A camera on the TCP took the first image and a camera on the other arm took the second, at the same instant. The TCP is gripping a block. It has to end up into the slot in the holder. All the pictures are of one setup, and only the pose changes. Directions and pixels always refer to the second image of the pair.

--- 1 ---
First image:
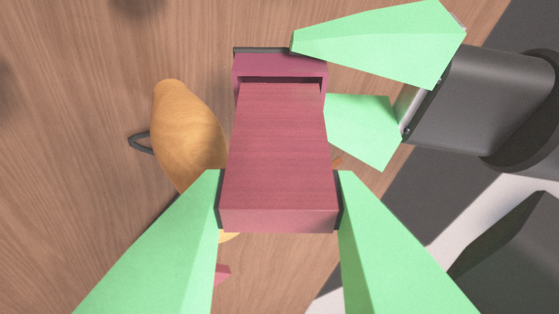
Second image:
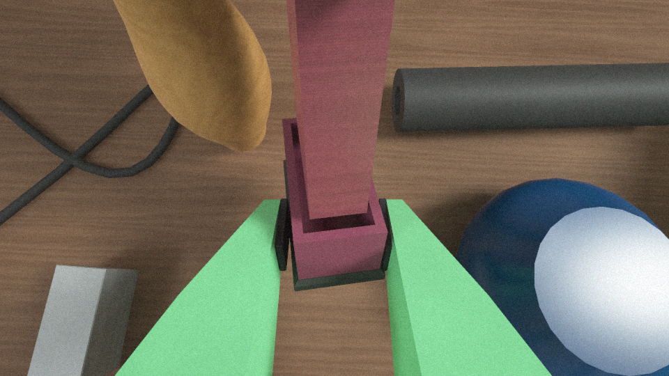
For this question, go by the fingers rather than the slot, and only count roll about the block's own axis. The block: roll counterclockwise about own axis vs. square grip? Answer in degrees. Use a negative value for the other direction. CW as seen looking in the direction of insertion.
0

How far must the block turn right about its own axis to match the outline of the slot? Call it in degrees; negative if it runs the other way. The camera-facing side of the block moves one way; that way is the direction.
0

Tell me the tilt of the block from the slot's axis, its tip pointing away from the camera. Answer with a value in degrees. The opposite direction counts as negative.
0

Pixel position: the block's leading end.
(327, 161)

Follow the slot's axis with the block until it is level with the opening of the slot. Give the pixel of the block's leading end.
(327, 167)

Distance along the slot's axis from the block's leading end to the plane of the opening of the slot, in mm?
2.7 mm

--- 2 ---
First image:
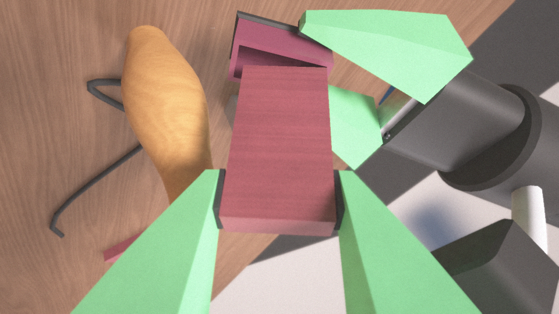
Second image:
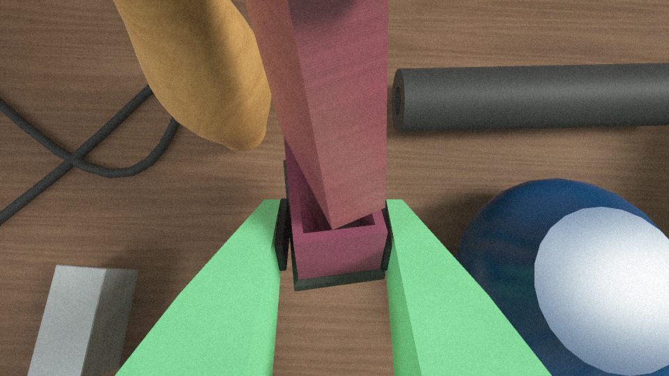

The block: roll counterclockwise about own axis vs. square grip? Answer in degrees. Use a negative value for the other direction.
0

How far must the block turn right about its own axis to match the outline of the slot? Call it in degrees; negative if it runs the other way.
-15

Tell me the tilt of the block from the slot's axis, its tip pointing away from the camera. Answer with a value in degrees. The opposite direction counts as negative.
1

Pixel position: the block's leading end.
(328, 167)

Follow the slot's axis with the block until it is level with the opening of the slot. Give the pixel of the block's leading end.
(328, 175)

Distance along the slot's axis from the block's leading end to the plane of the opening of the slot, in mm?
3.3 mm
